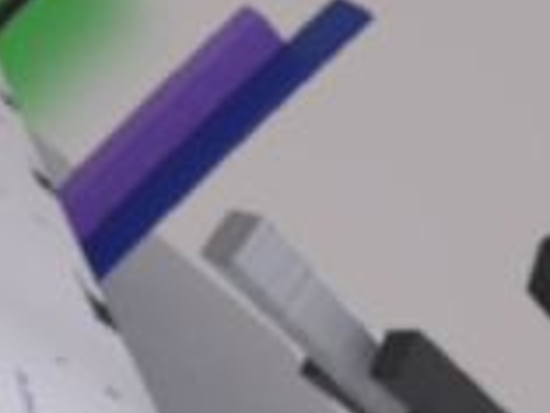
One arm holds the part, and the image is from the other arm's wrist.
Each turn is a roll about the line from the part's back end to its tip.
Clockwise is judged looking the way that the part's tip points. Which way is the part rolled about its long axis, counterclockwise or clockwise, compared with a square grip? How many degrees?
13° counterclockwise

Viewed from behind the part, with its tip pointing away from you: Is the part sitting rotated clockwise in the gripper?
No

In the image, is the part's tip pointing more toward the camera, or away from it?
Toward

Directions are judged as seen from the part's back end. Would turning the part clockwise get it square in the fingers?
Yes
